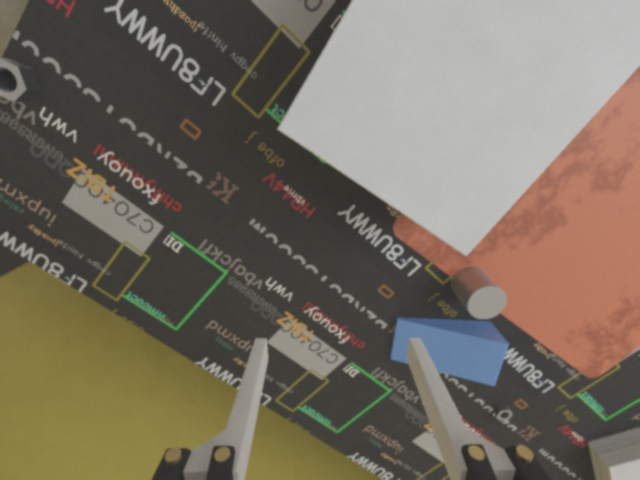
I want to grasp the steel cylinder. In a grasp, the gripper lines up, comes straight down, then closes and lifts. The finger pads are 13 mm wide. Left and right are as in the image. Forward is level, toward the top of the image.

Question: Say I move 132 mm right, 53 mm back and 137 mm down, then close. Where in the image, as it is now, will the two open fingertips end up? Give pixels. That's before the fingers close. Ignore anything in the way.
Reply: (432, 293) and (504, 293)

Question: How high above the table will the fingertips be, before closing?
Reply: 17 mm

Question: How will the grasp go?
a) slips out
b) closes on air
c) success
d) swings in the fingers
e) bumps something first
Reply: c

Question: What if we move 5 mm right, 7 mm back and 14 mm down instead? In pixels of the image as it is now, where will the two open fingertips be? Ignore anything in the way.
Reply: (280, 341) and (408, 340)

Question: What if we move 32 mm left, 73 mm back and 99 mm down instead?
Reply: (251, 339) and (331, 338)

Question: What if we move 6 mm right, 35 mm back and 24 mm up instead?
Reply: (277, 446) and (426, 445)

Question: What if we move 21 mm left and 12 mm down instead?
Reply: (230, 333) and (362, 333)
